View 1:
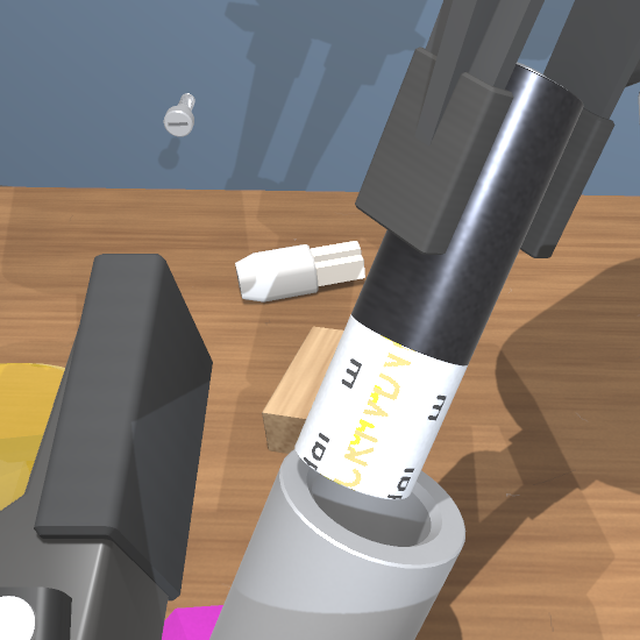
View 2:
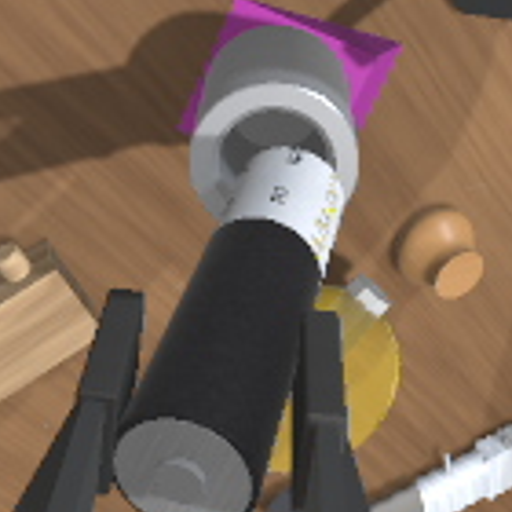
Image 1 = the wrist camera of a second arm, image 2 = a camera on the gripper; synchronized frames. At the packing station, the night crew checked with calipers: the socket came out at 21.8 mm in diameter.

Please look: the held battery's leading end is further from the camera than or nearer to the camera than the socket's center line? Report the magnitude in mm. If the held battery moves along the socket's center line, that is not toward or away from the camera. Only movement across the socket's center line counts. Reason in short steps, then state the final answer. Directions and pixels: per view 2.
View 2: leading end at (291, 193), socket at (273, 164)
View 1: leading end at (352, 470), socket at (375, 498)
Let g be the gap along the axis, d the offset away from view 2's camera, and s the offset to the right in view 2
s ≈ 3.5 mm
In view 2 it looks 5.4 mm out along the axis: 0.41 g + 0.91 d - 0.02 s = 5.4
In view 1 it looks 2.5 mm out along the axis: 0.85 g + 0.23 d - 0.47 s = 2.5
Solving: g = 3.7 mm, d = 4.3 mm
So: 4.3 mm further

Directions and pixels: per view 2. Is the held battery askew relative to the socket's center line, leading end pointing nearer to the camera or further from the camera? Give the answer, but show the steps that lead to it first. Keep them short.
Leading end at (291, 193)
50 mm back along its center line: (222, 371)
If it were straight, that would be at (291, 342)
The difference has a component of 35.7 px further from the camera
At about 5.91 px/mm, that's 35.7 / 5.91 = 6.0 mm
Its back end leans asin(6.0 / 50) = 7° that way, so its leading end points nearer to the camera
So: Nearer

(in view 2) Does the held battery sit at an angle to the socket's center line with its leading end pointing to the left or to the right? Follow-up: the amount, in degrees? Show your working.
Leading end at (291, 193)
50 mm back along its center line: (222, 371)
If it were straight, that would be at (291, 342)
The difference has a component of 69.5 px to the left
At about 6.74 px/mm, that's 69.5 / 6.74 = 10.3 mm
Its back end leans asin(10.3 / 50) = 12° that way, so its leading end points to the right
So: 12° right
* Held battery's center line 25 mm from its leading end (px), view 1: (411, 335)
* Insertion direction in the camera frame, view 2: [-0.01, -0.25, 0.97]
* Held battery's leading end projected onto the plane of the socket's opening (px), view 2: (290, 185)
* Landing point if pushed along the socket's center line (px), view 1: (344, 488)

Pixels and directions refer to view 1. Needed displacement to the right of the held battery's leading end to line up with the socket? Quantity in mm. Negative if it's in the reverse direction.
5.5

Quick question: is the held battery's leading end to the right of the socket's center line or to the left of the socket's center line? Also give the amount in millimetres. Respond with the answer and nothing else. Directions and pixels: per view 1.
5.5 mm left
